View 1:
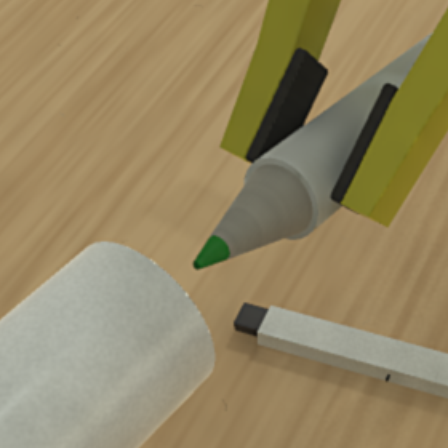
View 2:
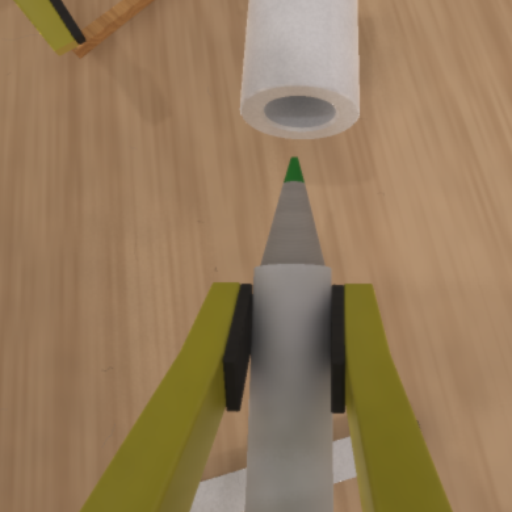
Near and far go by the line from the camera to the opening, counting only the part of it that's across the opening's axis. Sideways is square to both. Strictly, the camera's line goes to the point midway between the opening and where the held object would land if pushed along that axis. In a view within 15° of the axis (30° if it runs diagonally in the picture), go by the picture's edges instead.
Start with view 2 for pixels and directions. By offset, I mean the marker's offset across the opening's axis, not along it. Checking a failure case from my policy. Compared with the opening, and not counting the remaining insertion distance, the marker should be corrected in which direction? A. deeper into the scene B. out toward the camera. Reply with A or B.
A

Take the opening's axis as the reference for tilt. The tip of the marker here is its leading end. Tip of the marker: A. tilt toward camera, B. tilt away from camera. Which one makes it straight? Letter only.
B

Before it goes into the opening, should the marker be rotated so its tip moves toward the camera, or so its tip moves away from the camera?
It should be rotated so its tip moves away from the camera.

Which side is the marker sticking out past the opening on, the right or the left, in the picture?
left

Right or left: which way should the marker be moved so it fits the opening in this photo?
right

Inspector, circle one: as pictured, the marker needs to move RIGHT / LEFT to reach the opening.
Right
